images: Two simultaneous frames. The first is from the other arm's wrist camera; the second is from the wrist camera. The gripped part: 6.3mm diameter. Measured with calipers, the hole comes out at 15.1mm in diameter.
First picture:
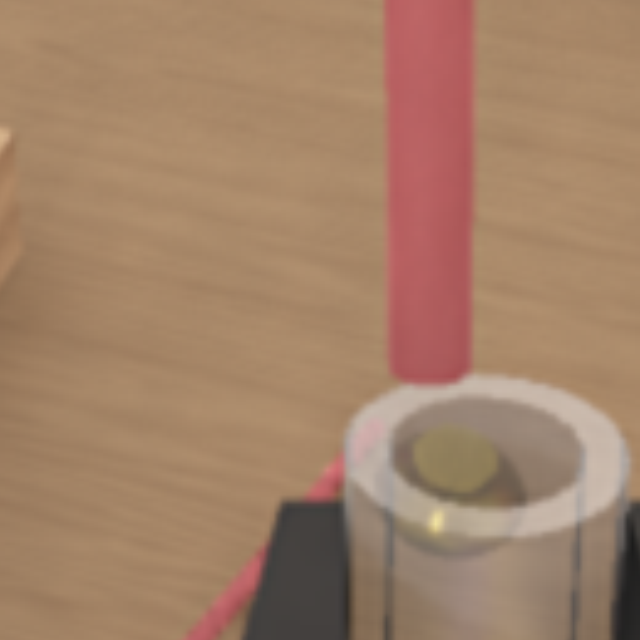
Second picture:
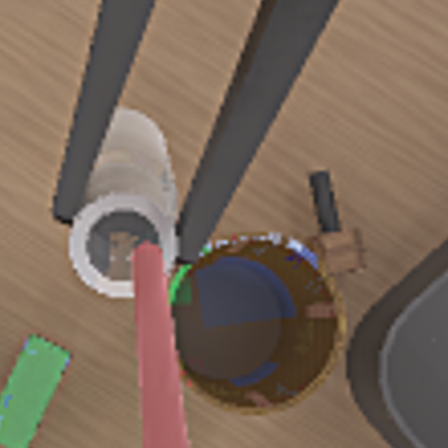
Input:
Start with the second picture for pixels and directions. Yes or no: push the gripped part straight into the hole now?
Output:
No. Tilt the gripped part's rear end 3° toward the camera, pivoting on its leading end. Move the gripped part 5 mm left. Then slide it straight in.
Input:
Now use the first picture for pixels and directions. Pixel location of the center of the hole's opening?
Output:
[485, 449]
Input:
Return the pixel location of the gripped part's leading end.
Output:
[430, 366]
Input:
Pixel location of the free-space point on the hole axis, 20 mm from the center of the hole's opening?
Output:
[492, 211]
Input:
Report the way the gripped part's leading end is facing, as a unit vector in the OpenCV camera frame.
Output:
[0.02, 0.96, 0.27]
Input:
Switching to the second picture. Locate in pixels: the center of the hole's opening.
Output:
[123, 245]
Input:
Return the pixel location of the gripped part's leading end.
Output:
[147, 258]
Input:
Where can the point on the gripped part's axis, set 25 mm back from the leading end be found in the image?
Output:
[151, 301]
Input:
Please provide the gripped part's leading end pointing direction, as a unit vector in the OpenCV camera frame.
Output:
[0.01, -0.31, 0.95]
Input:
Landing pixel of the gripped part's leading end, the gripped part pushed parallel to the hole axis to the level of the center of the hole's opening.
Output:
[146, 247]
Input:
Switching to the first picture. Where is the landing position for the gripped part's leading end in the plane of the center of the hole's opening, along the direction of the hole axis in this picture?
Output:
[428, 458]
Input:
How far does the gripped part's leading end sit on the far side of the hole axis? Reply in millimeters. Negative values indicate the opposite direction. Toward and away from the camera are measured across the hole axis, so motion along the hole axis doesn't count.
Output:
-2
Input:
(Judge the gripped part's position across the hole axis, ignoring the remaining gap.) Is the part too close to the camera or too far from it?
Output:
Too close
